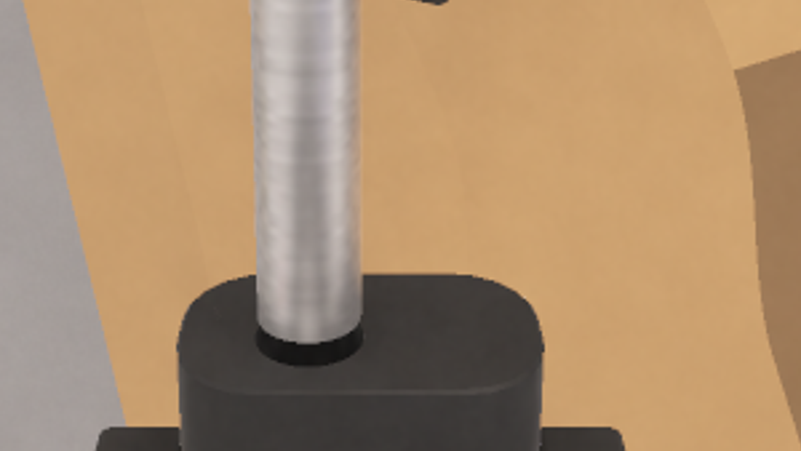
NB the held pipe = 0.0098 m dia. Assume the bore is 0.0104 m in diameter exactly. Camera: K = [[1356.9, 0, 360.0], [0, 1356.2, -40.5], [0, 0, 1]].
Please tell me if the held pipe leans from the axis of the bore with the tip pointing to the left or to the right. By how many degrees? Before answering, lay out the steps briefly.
Tip at (309,314)
20 mm back along its center line: (307,118)
If it were straight, that would be at (307,118)
The difference has a component of 0.0 px to the right
At about 11.04 px/mm, that's 0.0 / 11.04 = 0.0 mm
Its tail end leans asin(0.0 / 20) = 0° that way
=> 0 deg
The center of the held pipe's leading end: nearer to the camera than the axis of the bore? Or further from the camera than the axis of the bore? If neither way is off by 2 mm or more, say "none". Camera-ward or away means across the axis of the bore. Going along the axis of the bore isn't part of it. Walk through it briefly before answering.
Tip at (309,314), bore at (309,336)
Gap along the axis ≈ 2.4 mm
Pushed straight in, it lands at (309,336)
Its miss has a component of 0.0 px further from the camera
Scale that way ≈ 5.73 px/mm
Offset = 0.0 / 5.73 = 0.0 mm
=> none
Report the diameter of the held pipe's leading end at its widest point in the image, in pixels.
103
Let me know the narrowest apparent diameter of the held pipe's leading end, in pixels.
55
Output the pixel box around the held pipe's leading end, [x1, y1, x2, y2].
[257, 288, 360, 342]
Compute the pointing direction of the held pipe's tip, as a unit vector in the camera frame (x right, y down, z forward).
[0.00, 0.96, 0.28]
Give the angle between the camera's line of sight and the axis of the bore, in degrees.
58
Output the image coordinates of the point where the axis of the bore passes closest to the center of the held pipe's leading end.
(309,314)
